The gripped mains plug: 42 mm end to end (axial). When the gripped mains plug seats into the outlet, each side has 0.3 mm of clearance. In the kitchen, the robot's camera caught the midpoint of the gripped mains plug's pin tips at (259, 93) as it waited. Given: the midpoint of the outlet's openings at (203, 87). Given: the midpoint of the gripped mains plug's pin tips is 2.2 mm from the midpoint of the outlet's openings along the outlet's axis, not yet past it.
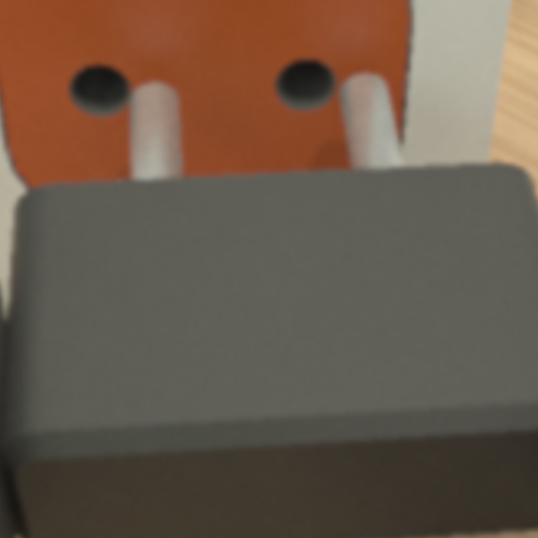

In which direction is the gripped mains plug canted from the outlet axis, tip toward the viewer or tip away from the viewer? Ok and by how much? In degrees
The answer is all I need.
8° toward
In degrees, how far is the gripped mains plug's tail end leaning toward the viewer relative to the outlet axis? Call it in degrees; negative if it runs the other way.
-8
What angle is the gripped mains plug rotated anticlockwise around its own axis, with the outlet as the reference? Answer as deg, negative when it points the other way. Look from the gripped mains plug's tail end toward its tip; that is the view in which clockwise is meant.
0
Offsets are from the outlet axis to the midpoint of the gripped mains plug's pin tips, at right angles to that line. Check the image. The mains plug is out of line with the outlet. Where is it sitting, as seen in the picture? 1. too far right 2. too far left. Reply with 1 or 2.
1
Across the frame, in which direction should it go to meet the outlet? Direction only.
left
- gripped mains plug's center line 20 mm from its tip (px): (277, 258)
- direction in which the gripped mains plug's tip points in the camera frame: [-0.08, -0.76, 0.65]
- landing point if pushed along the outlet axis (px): (258, 79)
